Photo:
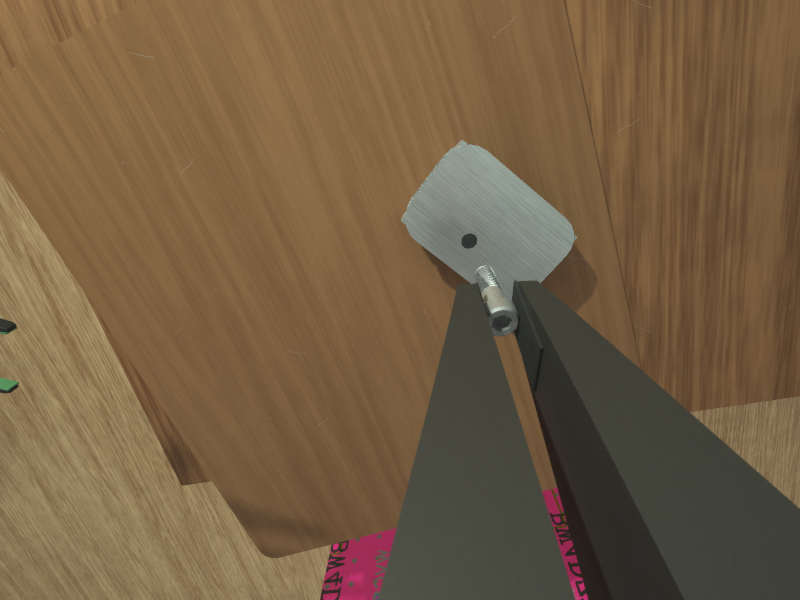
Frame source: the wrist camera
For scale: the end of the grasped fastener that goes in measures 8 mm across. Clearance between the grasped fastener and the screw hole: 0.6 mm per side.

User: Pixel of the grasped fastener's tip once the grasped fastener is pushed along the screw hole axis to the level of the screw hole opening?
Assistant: (464, 237)
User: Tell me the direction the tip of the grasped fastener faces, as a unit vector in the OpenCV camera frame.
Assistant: [0.01, -0.53, 0.84]
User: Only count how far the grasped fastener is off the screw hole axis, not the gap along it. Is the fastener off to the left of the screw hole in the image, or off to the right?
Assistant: It's off to the left.
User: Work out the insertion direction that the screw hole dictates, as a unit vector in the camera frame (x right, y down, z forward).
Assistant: [0.04, -0.35, 0.94]
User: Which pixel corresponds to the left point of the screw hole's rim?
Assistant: (461, 241)
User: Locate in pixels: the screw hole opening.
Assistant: (469, 241)
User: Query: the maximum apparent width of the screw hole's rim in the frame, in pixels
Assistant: 16 px
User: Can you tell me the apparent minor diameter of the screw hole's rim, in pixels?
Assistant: 15 px
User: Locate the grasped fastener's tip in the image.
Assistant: (484, 273)
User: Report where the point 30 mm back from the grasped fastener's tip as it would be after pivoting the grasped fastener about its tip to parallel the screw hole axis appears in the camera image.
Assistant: (498, 299)
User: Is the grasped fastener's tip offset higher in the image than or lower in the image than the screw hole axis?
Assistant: Higher
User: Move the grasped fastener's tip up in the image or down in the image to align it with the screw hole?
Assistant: Down
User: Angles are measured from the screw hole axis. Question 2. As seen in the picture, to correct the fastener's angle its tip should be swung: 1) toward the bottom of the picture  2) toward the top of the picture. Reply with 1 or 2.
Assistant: 1
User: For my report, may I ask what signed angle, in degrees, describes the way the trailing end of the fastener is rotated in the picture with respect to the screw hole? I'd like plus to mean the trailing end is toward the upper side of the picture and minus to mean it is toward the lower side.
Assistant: -12°
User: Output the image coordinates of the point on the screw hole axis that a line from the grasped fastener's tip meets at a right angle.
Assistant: (490, 278)
